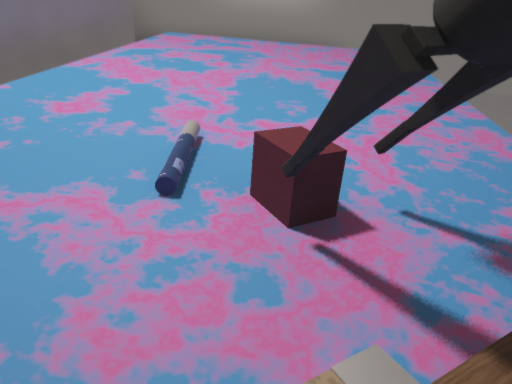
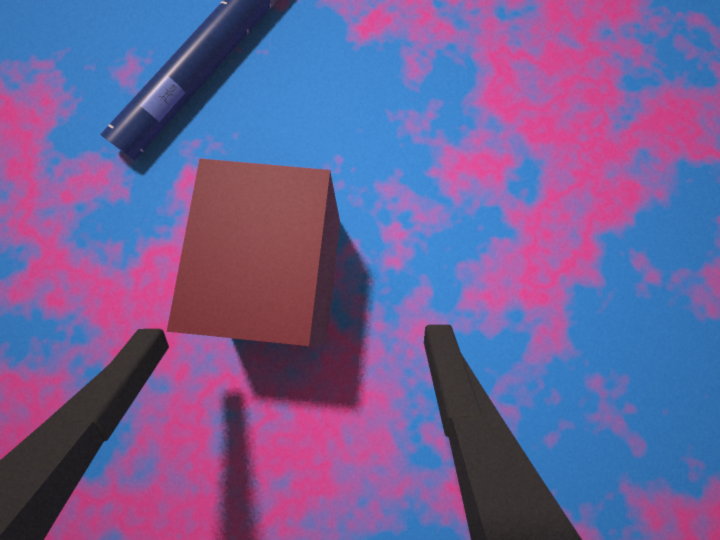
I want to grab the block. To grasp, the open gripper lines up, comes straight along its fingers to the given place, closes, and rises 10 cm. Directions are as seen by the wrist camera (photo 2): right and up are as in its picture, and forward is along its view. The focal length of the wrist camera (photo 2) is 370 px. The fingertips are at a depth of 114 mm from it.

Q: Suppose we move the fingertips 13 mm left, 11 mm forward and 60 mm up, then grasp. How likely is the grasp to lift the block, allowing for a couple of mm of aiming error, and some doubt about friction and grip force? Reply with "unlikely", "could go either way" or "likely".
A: could go either way

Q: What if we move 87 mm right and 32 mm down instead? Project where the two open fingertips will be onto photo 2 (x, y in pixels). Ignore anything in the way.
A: [451, 442] and [709, 439]

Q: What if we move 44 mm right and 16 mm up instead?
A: [311, 285] and [569, 281]

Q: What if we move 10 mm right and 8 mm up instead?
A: [198, 312] and [455, 308]
